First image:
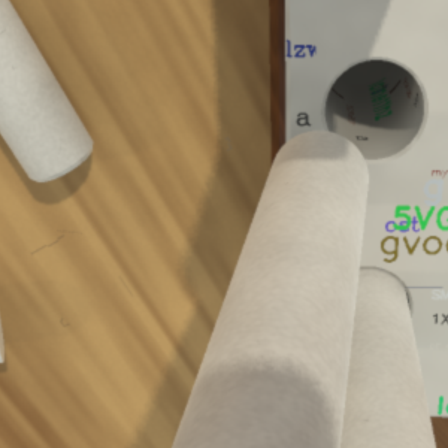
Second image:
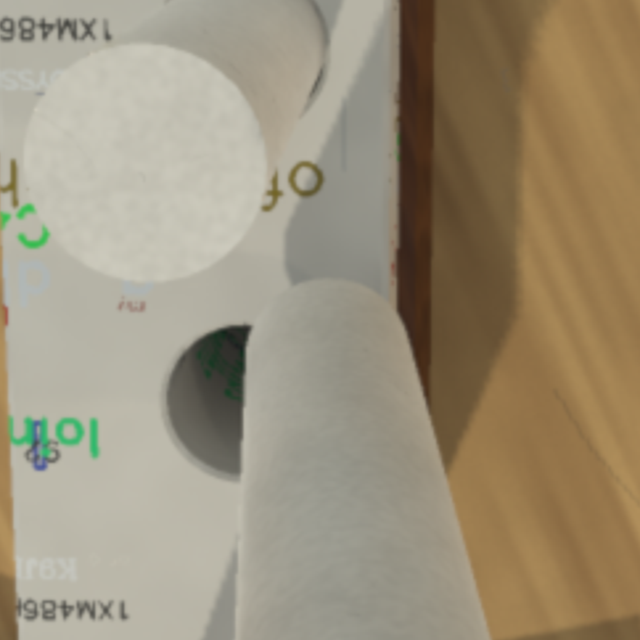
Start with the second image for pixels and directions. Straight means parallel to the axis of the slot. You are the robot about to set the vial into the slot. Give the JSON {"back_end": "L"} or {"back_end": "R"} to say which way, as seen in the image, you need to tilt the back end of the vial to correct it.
{"back_end": "L"}

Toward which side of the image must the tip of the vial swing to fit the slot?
Right

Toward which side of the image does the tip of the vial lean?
Left

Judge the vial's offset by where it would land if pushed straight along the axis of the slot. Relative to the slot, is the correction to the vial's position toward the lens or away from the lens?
Away from the lens

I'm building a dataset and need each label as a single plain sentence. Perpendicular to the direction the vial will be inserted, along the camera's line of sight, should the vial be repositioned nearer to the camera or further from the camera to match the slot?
It should be repositioned further from the camera.

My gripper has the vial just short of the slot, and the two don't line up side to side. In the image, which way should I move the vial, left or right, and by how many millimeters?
Left, 6 mm
